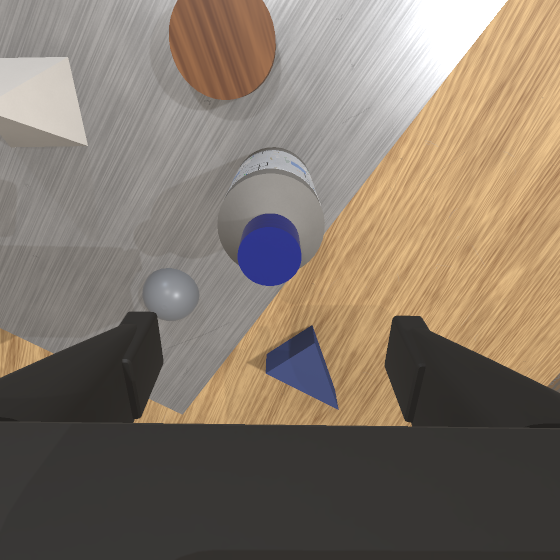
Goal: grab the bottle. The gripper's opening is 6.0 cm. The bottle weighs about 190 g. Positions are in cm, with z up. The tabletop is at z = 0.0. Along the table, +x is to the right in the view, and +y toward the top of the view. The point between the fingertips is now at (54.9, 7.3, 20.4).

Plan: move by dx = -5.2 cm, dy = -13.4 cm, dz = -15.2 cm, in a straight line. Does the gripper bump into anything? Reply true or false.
false

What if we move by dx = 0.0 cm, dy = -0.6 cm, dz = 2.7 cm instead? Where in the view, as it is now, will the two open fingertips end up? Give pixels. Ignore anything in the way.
(129, 439) and (416, 442)

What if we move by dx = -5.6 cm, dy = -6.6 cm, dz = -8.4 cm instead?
(113, 349) and (227, 351)

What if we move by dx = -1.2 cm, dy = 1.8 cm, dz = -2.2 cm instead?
(131, 245) and (335, 248)

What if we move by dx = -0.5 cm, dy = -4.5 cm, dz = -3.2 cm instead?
(186, 387) and (340, 389)

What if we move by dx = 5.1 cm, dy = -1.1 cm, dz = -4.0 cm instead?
(333, 300) and (495, 303)

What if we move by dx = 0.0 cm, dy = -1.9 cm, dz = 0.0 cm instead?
(170, 393) and (379, 396)
